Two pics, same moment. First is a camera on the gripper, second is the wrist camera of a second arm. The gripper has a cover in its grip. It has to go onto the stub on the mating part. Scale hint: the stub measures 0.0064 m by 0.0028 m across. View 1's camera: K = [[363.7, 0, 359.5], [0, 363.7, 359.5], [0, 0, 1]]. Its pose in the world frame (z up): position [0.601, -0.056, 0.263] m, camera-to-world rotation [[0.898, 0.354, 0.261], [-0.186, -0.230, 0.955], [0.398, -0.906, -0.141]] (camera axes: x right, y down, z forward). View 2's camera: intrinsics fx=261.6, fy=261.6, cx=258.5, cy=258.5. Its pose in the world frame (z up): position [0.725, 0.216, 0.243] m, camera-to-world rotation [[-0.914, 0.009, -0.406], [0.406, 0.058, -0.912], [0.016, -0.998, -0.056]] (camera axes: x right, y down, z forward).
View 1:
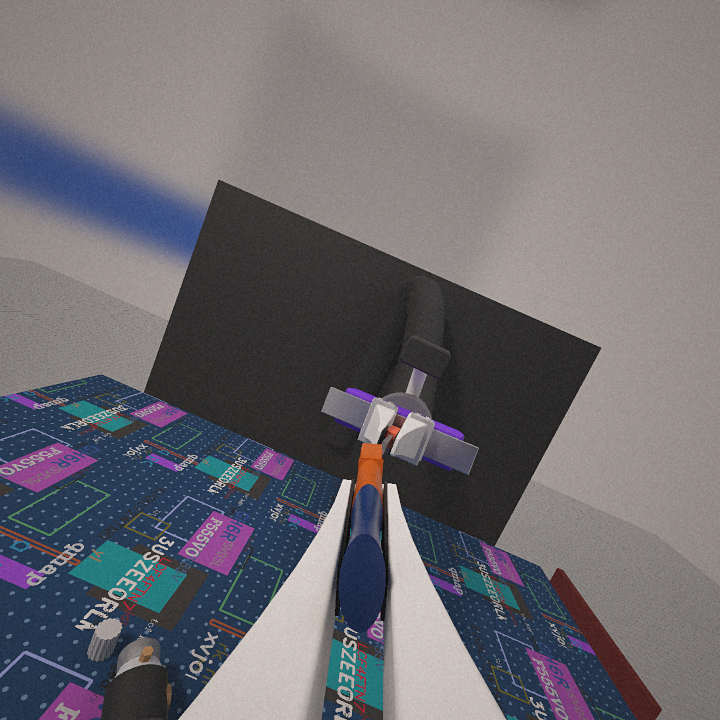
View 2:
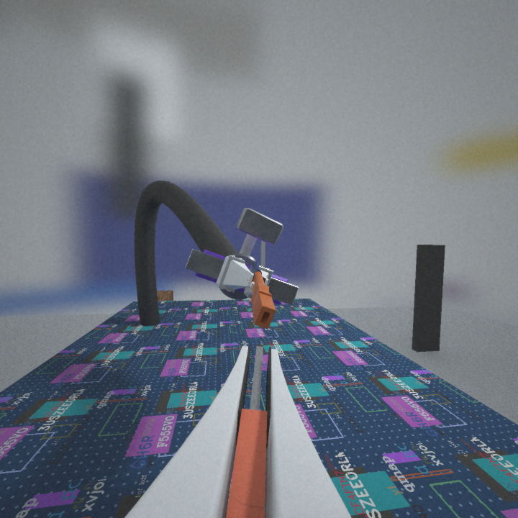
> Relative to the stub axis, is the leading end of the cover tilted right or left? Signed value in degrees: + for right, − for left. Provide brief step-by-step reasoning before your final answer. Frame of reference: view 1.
Leading end at (371, 457)
50 mm back along its center line: (368, 491)
If it were straight, that would be at (348, 484)
The difference has a component of 20.1 px right
At about 3.21 px/mm, that's 20.1 / 3.21 = 6.3 mm
Its rear end leans asin(6.3 / 50) = 7° that way, so its leading end points left
Answer: -7

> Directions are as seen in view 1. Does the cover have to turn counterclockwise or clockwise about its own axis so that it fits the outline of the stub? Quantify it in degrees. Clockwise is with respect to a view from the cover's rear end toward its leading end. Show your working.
Across its leading end, its midline runs from (361, 456) to (381, 458)
Matched to the stub, that would run from (362, 453) to (380, 461)
So it's rolled about 17° counterclockwise
Answer: 17 degrees clockwise

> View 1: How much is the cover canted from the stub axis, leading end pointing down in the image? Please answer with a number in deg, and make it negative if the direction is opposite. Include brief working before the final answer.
Leading end at (371, 457)
50 mm back along its center line: (368, 491)
If it were straight, that would be at (348, 484)
The difference has a component of 6.7 px down in the image
At about 3.36 px/mm, that's 6.7 / 3.36 = 2.0 mm
Its rear end leans asin(2.0 / 50) = 2° that way, so its leading end points up in the image
Answer: -2

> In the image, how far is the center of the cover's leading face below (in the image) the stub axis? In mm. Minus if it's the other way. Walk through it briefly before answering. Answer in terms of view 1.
Leading end at (371, 457), stub at (383, 447)
Gap along the axis ≈ 35.4 mm
Pushed straight on, it lands at (380, 446)
Its miss has a component of 0.8 px up in the image
Scale that way ≈ 1.89 px/mm
Offset = 0.8 / 1.89 = 0.4 mm
Answer: -0.4
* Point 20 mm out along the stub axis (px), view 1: (378, 453)
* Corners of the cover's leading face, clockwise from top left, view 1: (362, 442), (382, 444), (380, 472), (360, 470)
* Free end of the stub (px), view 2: (259, 353)
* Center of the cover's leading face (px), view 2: (265, 317)
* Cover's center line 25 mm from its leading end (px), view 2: (261, 300)
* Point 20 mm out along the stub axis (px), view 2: (261, 330)
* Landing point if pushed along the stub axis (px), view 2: (262, 353)
